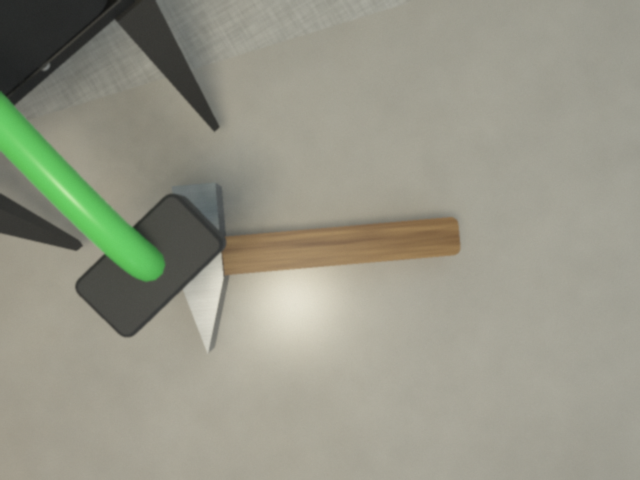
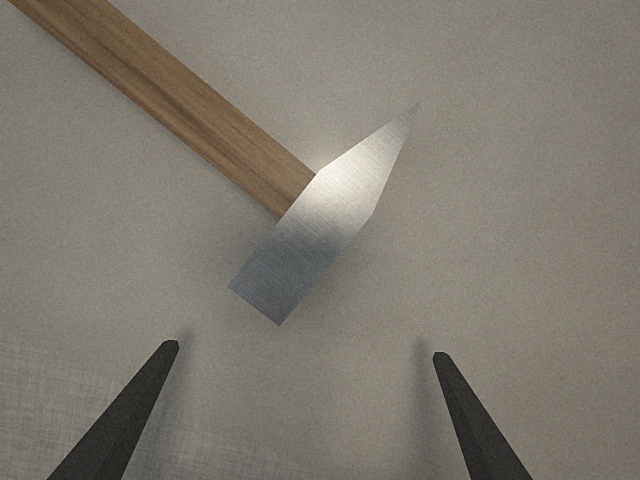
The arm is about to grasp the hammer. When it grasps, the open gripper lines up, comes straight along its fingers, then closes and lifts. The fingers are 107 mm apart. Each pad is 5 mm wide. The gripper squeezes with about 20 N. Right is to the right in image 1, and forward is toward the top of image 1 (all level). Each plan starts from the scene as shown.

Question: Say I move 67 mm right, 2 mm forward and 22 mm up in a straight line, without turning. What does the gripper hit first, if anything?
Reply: Nothing

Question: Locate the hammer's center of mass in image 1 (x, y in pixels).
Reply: (215, 251)

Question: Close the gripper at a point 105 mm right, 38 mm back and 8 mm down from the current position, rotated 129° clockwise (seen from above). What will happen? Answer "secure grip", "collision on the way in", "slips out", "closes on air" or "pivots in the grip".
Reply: pivots in the grip
